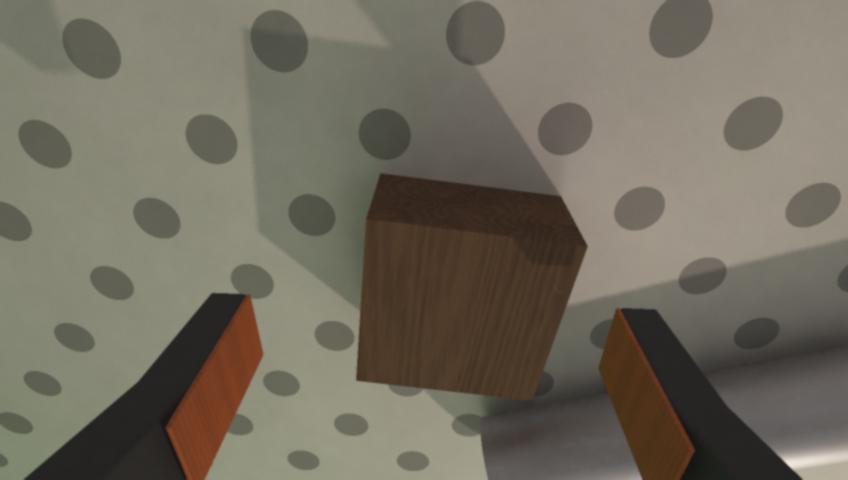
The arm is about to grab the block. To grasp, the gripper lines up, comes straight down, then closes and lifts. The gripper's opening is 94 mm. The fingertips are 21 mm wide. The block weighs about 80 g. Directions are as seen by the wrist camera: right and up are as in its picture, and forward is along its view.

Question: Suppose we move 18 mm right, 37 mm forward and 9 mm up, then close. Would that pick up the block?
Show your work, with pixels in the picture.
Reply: Open fingertips: (346, 281) and (614, 291)
Their height above the table: 14 mm
Way in: clear.
The fingers overlap it by 19 mm from their tips.
Width at the pads: 62 mm
Once gripped, the pads press on it head-on.
Weight: about 80 g
Center of mass: (457, 289), 1 mm horizontally from the middle of where it's gripped
The pads can hold that.
Answer: Yes.

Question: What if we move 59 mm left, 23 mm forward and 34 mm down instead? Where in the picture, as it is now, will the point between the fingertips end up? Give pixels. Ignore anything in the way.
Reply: (245, 425)

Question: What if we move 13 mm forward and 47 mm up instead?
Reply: (429, 166)
